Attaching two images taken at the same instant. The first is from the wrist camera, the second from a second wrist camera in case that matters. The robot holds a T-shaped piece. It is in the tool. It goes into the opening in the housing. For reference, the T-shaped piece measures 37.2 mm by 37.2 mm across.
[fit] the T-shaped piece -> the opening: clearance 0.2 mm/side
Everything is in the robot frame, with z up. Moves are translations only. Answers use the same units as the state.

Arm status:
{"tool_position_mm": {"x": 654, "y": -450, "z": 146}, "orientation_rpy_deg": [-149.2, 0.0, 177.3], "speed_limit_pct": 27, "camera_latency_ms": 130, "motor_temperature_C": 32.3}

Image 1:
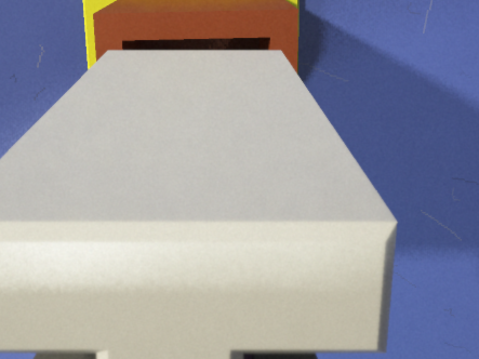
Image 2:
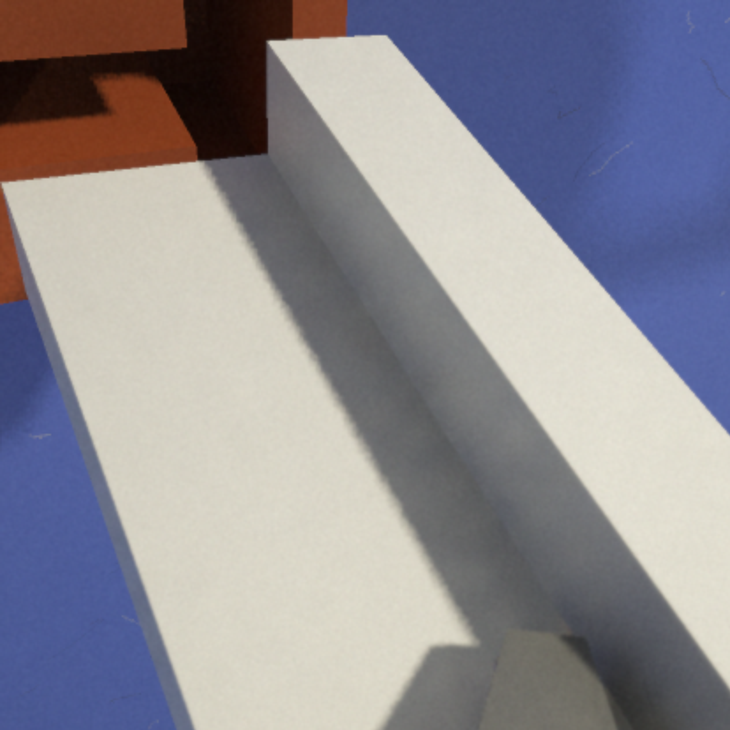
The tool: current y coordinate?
-450 mm
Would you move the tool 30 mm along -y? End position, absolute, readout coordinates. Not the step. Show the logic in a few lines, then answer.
Now at {"x": 654, "y": -450, "z": 146}
Move by {"x": 0, "y": -30, "z": 0}
x: 654 + 0 = 654
y: -450 - 30 = -480
z: 146 + 0 = 146
Answer: {"x": 654, "y": -480, "z": 146}
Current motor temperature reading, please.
32.3 C
